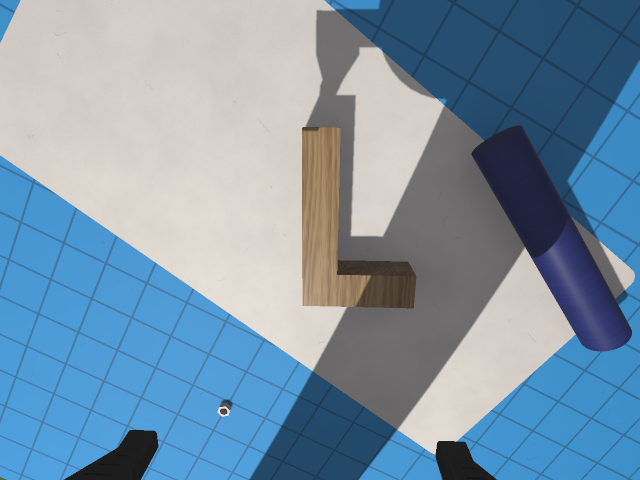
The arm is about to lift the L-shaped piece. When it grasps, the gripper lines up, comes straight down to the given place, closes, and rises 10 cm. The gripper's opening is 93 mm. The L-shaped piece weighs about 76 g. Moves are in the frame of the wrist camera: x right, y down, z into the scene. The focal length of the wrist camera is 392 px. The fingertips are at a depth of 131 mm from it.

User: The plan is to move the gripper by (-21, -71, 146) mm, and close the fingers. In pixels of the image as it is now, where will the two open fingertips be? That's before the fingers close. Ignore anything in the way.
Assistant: (213, 234) and (345, 237)

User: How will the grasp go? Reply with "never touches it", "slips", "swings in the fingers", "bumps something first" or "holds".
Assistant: holds

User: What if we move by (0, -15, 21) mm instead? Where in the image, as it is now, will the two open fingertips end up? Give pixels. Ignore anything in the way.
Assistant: (180, 373) and (419, 380)

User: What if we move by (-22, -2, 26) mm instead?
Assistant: (130, 401) and (360, 408)
